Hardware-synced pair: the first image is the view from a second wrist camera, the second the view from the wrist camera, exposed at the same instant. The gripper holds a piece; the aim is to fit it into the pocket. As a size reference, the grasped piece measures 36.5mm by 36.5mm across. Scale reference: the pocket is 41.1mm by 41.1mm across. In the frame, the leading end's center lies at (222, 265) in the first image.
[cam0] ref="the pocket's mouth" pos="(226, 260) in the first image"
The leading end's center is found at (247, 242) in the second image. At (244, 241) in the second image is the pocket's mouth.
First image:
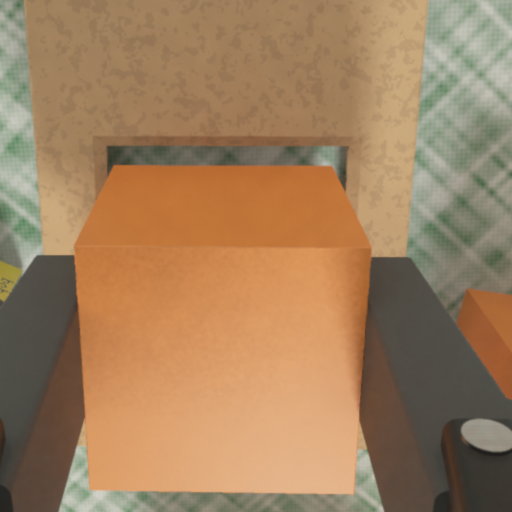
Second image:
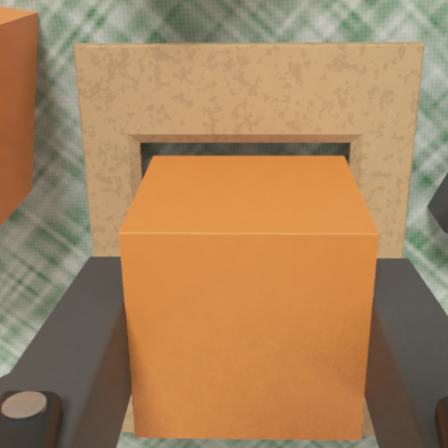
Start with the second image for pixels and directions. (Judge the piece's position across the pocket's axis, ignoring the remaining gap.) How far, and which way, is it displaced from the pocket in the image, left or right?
0.7 mm right
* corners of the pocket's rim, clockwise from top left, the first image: (104, 147), (349, 148), (337, 364), (114, 362)
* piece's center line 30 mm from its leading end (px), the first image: (221, 351)
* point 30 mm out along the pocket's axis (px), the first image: (226, 344)
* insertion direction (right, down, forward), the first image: [0.03, -0.32, 0.95]
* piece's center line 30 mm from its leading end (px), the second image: (247, 320)
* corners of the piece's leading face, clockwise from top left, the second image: (153, 155), (343, 155), (333, 320), (162, 319)
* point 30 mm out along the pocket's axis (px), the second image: (243, 318)
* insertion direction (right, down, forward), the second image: [0.03, -0.38, 0.92]
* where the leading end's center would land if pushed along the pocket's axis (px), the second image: (248, 239)
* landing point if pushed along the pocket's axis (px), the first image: (222, 263)

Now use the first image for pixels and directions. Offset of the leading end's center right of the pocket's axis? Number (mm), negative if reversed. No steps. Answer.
-0.7

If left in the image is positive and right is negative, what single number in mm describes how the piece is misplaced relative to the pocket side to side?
+0.7 mm

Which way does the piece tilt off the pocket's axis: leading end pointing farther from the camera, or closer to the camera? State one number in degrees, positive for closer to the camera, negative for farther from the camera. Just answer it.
0.0
